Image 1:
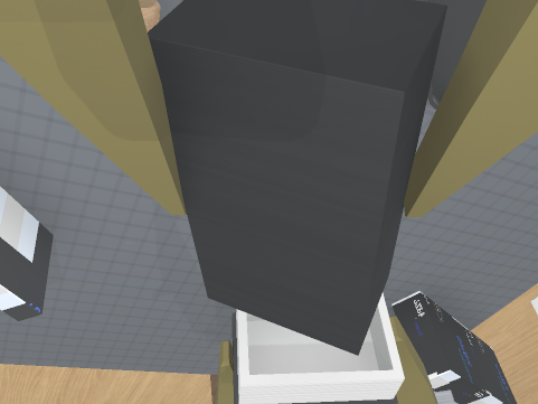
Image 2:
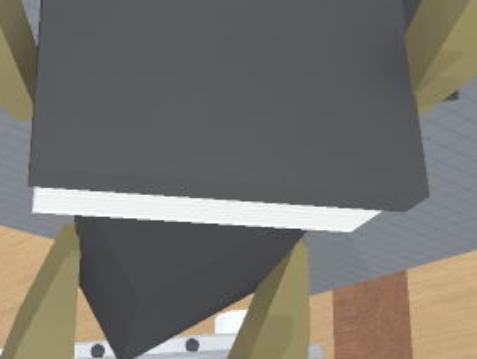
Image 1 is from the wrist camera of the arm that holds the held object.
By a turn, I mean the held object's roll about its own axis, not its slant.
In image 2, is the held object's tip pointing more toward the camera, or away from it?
toward
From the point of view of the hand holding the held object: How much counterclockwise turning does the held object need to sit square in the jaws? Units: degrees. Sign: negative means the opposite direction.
24
